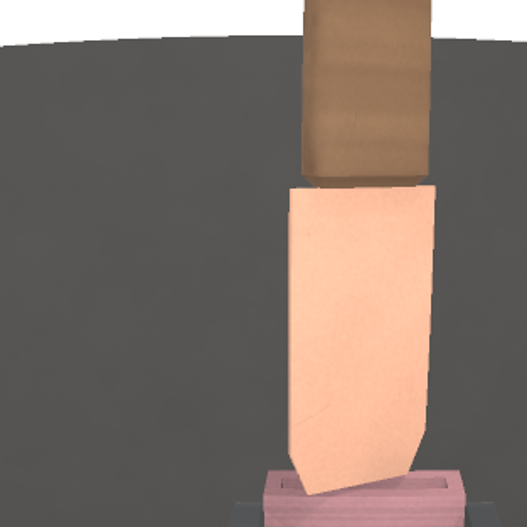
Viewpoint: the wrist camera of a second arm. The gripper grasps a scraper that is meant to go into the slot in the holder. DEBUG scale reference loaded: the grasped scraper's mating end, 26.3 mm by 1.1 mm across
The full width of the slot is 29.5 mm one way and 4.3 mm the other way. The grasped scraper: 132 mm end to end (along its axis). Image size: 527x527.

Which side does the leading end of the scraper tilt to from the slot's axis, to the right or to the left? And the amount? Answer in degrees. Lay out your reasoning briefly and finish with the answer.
Leading end at (358, 484)
50 mm back along its center line: (365, 194)
If it were straight, that would be at (359, 195)
The difference has a component of 5.8 px to the right
At about 6.32 px/mm, that's 5.8 / 6.32 = 0.9 mm
Its back end leans asin(0.9 / 50) = 1° that way, so its leading end points to the left
Final answer: 1° left
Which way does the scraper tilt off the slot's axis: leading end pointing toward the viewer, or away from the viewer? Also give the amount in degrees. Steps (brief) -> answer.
If it were straight, the scraper would be seen about 63° from end-on
It's seen about 66° from end-on
Its back end leans 66 - 63 = 3° away from the viewer, so its leading end points toward the viewer
Final answer: 3° toward
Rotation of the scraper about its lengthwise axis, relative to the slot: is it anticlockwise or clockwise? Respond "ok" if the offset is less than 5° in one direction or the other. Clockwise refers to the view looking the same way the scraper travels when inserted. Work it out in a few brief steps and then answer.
Across its leading end, its midline runs from (308, 494) to (404, 474)
Matched to the slot, that would run from (303, 482) to (413, 484)
So it's rolled about 29° anticlockwise
Final answer: Anticlockwise
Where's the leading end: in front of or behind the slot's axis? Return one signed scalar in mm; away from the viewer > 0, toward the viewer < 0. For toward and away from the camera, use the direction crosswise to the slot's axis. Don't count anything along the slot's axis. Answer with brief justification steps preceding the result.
Leading end at (358, 484), slot at (364, 483)
Gap along the axis ≈ 1.5 mm
Pushed straight in, it lands at (358, 491)
Its miss has a component of 8.0 px toward the viewer
Scale that way ≈ 2.61 px/mm
Offset = 8.0 / 2.61 = 3.1 mm
Final answer: -3.1
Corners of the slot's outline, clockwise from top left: (282, 477), (445, 477), (448, 488), (280, 488)
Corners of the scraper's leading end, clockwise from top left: (308, 493), (404, 473), (405, 474), (309, 494)
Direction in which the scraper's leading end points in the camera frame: [-0.02, 0.98, 0.21]
